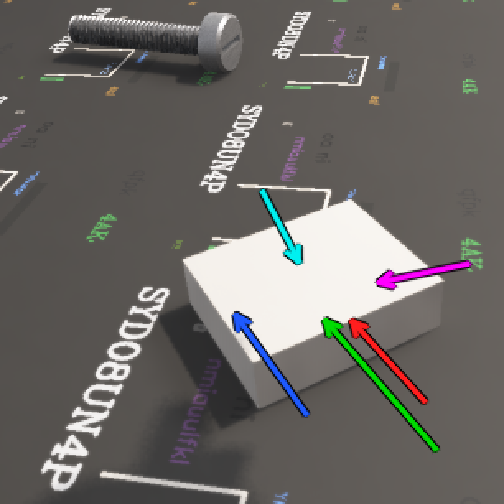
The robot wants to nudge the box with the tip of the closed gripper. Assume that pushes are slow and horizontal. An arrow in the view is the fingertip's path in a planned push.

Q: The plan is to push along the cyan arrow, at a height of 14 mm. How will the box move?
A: It slides along with almost no turn.
